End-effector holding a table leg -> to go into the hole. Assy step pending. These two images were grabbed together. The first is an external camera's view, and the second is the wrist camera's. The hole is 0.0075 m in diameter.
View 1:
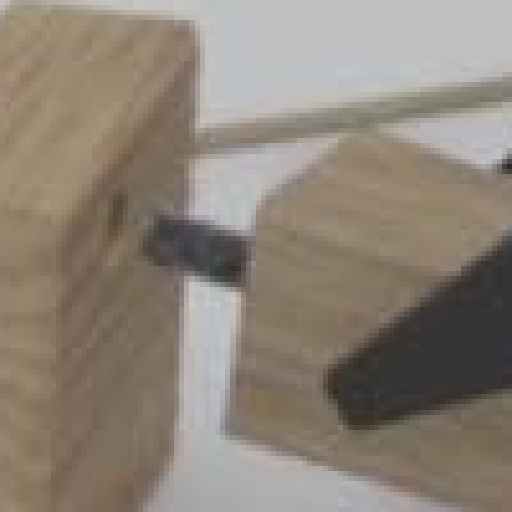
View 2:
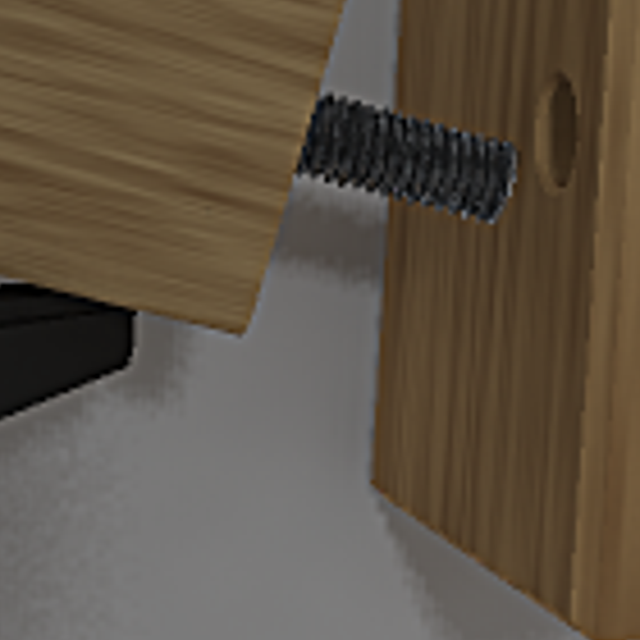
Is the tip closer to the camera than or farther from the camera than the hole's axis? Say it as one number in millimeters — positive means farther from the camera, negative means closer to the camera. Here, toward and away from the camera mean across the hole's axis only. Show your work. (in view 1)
View 1: tip at (153, 233), hole at (116, 228)
View 2: tip at (503, 184), hole at (555, 133)
Let g be the gap along the axis, d the offset away from view 1's camera, and s the offset downward in view 1
s ≈ 0.0 mm
In view 1 it looks 3.7 mm out along the axis: 0.97 g + 0.22 d = 3.7
In view 2 it looks 3.6 mm across the axis (down is positive): 0.89 d - 0.45 s = 3.6
Solving: g = 2.9 mm, d = 4.0 mm
So: +4.0
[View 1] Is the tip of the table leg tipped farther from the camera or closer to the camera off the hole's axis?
farther
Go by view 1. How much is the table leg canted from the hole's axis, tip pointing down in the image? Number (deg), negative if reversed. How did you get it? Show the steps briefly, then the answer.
Tip at (153, 233)
20 mm back along its center line: (332, 292)
If it were straight, that would be at (348, 262)
The difference has a component of 31.7 px down in the image
At about 10.13 px/mm, that's 31.7 / 10.13 = 3.1 mm
Its back end leans asin(3.1 / 20) = 9° that way, so its tip points up in the image
So: -9
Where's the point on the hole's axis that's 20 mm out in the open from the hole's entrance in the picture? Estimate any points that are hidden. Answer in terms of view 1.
(312, 256)
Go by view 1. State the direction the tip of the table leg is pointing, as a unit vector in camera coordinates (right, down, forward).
[-0.85, -0.31, 0.42]
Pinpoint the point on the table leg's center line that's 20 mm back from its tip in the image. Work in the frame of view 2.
(211, 107)
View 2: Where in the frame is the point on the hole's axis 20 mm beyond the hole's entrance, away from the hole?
(258, 122)
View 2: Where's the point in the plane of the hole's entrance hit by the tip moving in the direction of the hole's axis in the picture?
(544, 185)
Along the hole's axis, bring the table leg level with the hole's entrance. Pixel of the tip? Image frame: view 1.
(125, 229)
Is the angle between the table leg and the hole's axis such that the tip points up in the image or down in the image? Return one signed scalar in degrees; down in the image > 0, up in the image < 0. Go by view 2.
+13
